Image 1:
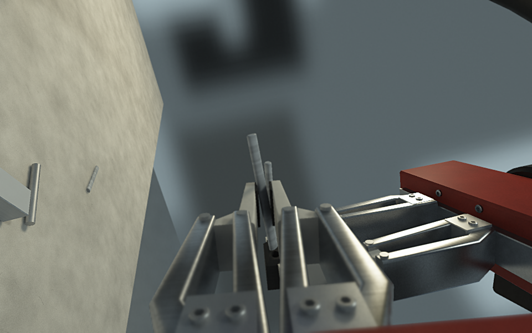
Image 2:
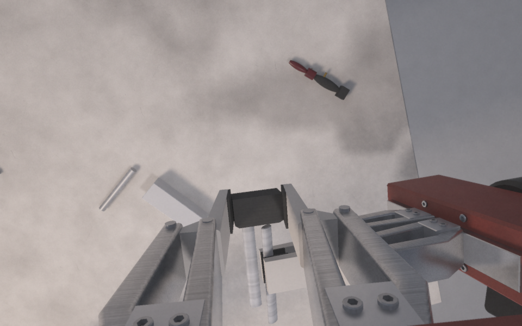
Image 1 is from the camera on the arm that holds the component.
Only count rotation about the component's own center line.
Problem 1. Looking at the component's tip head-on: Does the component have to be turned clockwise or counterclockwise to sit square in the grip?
Clockwise
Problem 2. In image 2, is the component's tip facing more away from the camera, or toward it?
Toward
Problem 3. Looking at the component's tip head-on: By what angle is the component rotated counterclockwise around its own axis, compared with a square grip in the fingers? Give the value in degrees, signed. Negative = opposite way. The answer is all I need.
30
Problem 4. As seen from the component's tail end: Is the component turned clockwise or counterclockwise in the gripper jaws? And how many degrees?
Clockwise, 30°
